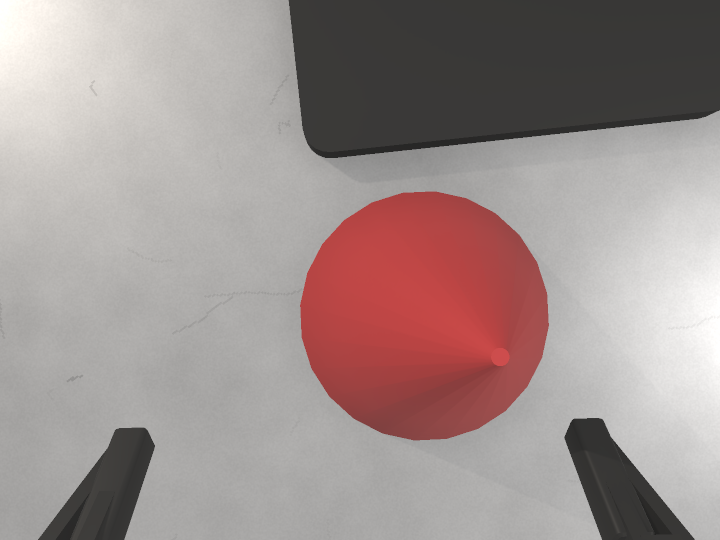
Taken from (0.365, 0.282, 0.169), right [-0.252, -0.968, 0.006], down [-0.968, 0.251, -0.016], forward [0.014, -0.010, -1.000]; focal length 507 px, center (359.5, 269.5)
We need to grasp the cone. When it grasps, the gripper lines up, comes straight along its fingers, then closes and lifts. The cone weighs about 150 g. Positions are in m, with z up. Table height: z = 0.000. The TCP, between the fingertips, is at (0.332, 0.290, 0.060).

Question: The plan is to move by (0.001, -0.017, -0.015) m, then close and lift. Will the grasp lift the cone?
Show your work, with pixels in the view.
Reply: Open fingertips: (244, 395) and (608, 388)
Their height above the table: 0.045 m
Way in: clear.
The fingers overlap it by 0.007 m from their tips.
They meet a corner or a slope.
That's too steep for friction to hold.
Answer: No.

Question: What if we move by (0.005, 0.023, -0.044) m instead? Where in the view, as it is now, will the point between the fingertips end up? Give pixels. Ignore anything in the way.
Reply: (281, 389)

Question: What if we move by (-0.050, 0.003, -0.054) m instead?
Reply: (388, 536)
